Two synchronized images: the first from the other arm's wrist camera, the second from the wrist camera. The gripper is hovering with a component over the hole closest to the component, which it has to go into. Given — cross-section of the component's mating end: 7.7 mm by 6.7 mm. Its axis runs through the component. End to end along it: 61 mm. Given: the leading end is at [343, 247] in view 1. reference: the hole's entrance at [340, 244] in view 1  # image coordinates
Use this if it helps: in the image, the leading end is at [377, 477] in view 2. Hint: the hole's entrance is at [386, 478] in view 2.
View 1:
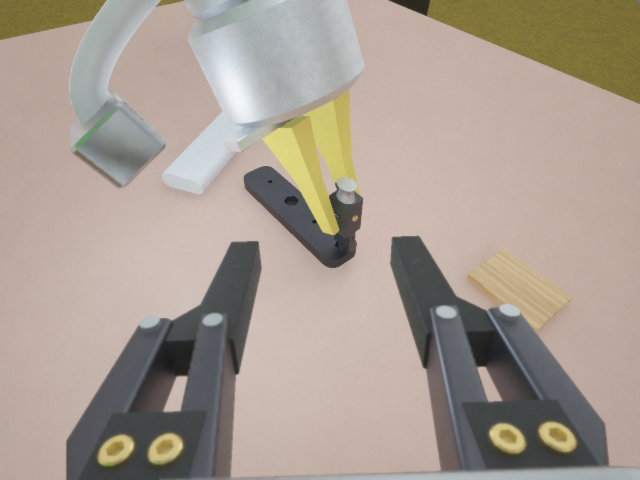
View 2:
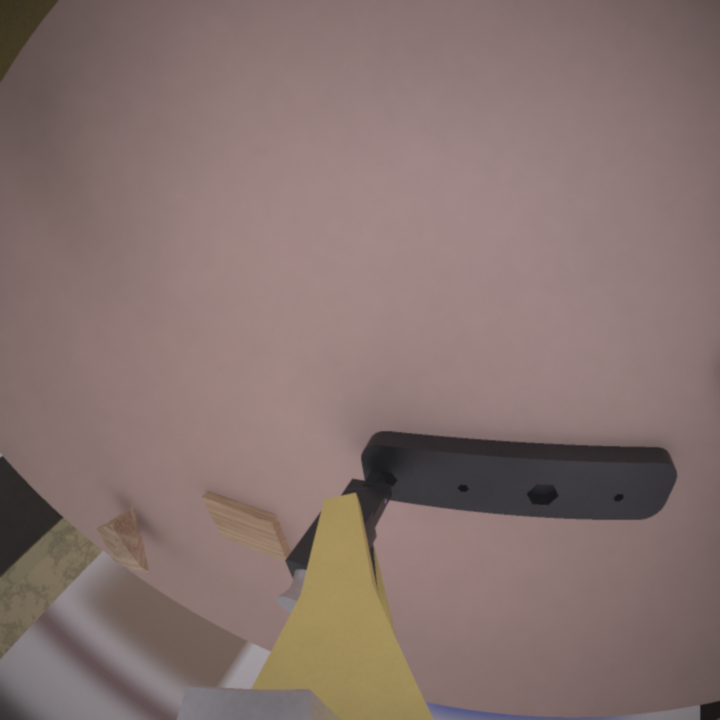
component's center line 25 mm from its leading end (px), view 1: [344, 224]
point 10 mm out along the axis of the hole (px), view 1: [341, 235]
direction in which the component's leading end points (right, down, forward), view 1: [0.02, 0.62, 0.79]
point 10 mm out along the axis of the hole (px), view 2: [378, 497]
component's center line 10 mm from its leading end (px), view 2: [367, 494]
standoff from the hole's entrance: 0.4 mm
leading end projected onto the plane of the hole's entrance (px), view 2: [377, 477]
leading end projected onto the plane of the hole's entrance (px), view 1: [343, 248]
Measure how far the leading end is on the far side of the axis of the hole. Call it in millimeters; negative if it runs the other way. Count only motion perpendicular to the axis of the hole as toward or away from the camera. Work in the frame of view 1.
-2.7
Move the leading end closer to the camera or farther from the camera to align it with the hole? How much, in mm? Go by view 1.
2.7 mm farther
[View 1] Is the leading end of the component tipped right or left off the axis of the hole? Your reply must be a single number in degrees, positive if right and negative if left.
+2
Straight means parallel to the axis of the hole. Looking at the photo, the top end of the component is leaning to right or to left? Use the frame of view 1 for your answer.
left
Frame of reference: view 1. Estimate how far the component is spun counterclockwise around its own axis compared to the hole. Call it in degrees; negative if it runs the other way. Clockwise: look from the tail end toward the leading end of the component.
+2
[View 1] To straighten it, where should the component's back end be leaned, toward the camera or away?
It should be leaned away from the camera.
